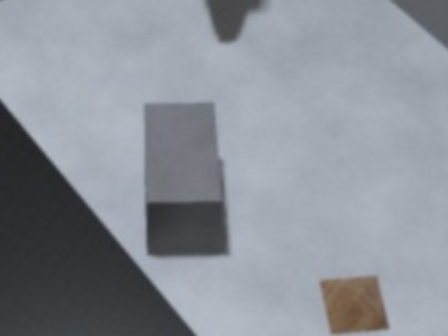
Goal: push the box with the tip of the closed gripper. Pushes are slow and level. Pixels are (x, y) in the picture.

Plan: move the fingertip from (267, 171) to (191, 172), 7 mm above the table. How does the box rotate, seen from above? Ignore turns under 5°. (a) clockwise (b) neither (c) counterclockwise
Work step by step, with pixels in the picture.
In the picture, it goes mostly left.
The center of mass is at (179, 180). Projected to the push's height, it's at (178, 201).
The push's line passes above the center of mass.
Pushing left, above the center of mass, turns it counterclockwise.
Answer: c
